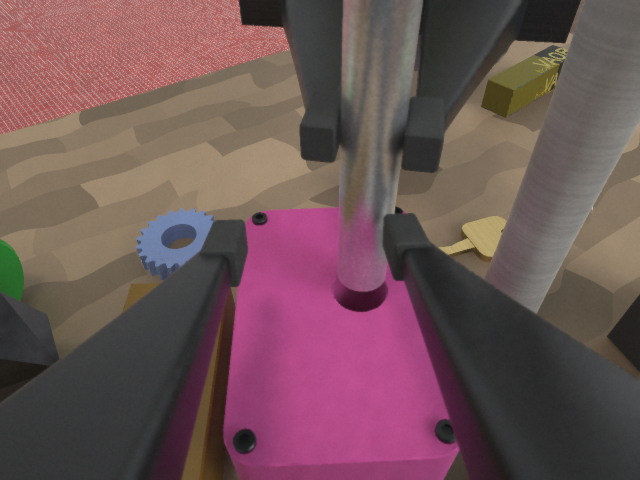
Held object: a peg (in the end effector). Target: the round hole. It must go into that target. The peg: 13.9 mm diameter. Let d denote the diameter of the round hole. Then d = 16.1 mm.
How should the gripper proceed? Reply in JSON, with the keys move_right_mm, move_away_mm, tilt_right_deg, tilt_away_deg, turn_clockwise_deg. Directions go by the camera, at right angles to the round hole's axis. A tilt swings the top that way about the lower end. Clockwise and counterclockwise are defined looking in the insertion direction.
{"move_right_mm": -0.3, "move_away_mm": 0.0, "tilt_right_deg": 0, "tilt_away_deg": 0, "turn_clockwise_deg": 0}
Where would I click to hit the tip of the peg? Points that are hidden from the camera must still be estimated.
(361, 274)
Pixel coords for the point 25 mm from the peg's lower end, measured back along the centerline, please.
(366, 209)
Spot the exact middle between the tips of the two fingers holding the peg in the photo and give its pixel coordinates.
(368, 149)
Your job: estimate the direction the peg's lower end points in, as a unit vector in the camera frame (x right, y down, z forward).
[0.02, 0.70, 0.71]
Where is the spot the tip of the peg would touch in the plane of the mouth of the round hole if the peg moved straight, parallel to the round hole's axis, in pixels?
(360, 289)
